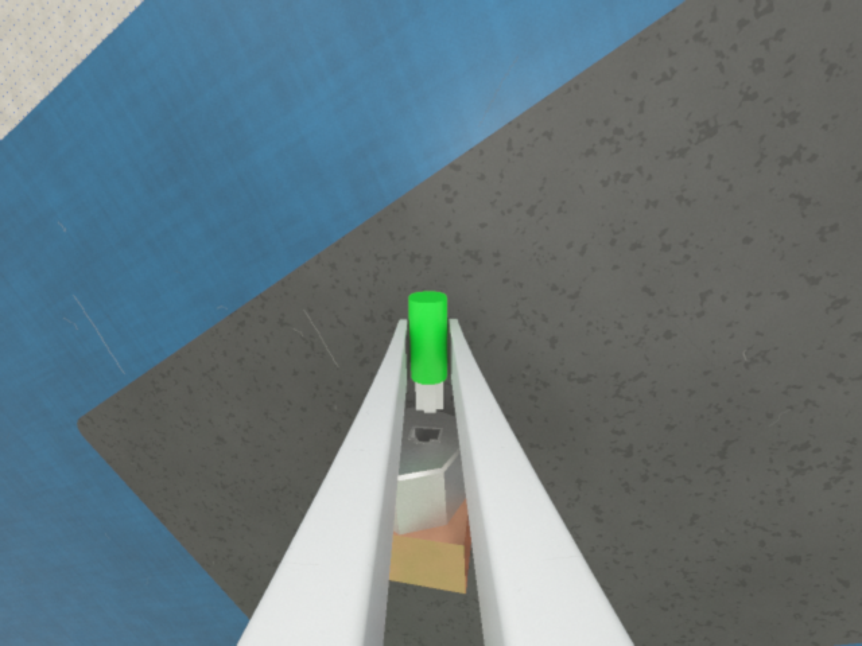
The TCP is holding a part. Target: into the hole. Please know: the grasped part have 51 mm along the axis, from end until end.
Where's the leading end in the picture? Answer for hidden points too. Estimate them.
(429, 405)
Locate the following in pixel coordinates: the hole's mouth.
(425, 433)
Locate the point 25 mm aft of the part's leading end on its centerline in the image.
(428, 355)
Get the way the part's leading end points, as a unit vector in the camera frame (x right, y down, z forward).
[0.01, 0.92, 0.38]
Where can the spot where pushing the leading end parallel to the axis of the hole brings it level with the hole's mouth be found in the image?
(431, 427)
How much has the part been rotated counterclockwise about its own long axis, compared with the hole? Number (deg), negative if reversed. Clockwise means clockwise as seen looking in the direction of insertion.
13
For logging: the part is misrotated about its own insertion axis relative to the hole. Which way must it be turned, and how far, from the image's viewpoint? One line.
clockwise 13 degrees
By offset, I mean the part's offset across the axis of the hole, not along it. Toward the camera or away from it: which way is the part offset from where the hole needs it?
Away
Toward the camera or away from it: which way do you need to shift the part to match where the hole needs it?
Toward
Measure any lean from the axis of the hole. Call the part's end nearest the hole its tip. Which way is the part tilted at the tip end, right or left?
Left
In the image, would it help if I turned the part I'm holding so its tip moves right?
Yes
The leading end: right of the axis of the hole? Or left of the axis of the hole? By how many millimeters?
2.7 mm right
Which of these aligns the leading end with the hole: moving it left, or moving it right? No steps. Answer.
left
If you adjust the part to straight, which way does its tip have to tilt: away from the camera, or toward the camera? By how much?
Toward the camera, 3 degrees
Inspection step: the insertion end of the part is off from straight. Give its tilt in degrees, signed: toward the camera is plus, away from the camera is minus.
-3°
